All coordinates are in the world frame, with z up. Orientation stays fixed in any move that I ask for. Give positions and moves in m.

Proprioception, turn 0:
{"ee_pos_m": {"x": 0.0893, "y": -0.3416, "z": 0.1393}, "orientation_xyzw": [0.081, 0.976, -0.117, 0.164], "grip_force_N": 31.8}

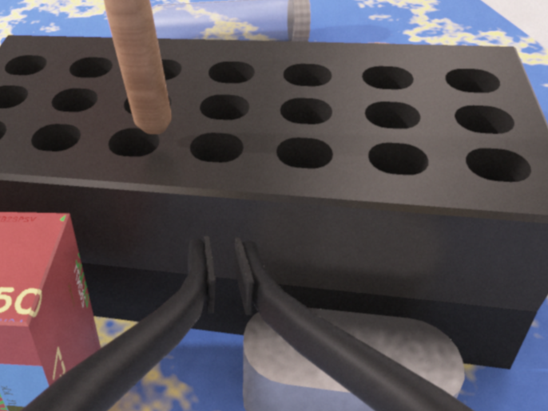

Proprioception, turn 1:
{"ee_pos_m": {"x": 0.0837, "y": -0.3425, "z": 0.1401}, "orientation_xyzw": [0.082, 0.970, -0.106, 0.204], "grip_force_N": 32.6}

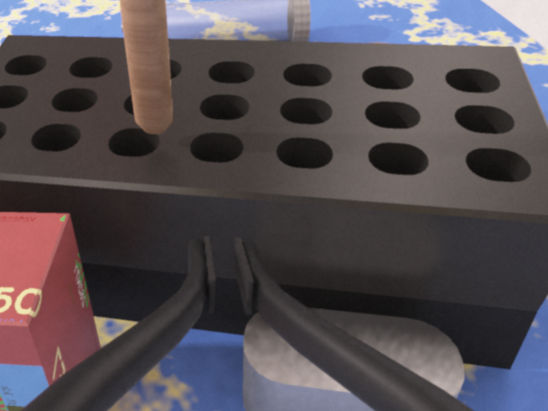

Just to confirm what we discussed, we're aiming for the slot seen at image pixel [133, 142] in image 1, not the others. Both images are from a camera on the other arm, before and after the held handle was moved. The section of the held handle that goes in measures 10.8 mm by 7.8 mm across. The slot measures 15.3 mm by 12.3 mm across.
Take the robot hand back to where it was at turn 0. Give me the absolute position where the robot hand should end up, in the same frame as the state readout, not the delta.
{"x": 0.0893, "y": -0.3416, "z": 0.1393}
